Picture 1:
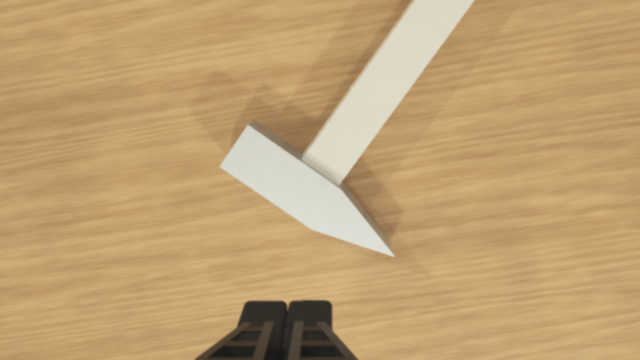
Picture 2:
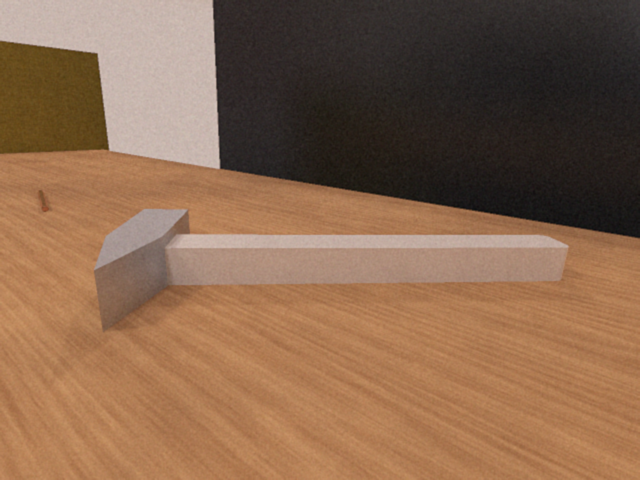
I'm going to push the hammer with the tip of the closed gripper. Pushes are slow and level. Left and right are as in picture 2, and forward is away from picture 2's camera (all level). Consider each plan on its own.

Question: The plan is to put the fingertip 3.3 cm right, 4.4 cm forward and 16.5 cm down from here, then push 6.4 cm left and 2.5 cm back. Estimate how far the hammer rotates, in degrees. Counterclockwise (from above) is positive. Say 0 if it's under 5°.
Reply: 46

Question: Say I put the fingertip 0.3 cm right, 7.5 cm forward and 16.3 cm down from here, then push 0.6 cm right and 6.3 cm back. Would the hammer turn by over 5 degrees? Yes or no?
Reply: No

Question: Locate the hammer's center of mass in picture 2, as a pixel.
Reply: [176, 251]

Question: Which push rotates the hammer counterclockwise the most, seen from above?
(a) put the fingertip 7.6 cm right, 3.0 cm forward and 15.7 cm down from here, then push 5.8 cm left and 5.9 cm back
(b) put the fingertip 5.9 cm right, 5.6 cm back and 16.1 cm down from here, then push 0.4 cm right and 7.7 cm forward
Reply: (b)

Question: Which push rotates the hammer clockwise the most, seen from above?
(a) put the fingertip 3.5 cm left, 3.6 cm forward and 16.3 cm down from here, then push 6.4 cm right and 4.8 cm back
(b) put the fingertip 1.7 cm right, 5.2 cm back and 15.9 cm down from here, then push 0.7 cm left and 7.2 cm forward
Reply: (a)
